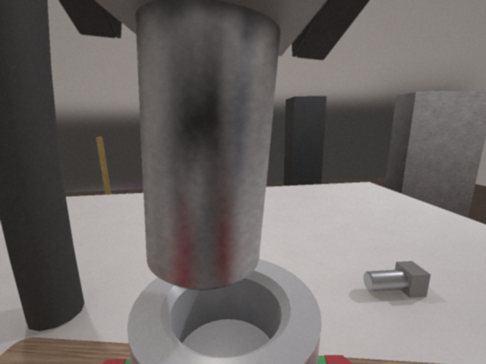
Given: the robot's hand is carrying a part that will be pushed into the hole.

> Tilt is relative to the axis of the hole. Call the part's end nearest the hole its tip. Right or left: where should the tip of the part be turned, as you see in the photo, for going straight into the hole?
right

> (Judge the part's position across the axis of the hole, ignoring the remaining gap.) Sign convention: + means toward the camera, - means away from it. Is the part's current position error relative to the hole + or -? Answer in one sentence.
The error is -.

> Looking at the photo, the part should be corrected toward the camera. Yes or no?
Yes

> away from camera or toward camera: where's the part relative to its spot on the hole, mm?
away from camera, 1.1 mm

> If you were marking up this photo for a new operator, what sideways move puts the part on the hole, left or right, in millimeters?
Right, 5.0 mm

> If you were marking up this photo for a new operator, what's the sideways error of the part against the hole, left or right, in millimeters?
Left, 5.0 mm

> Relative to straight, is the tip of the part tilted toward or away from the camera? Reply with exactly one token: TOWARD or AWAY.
AWAY
